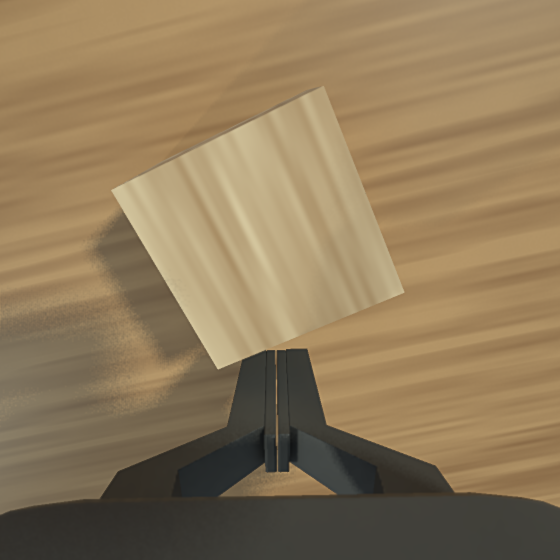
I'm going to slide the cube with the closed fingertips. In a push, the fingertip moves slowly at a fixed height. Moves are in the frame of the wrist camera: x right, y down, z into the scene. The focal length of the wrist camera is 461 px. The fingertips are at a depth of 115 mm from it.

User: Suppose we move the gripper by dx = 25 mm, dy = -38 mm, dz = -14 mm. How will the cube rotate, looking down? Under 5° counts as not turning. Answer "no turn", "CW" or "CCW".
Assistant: CCW
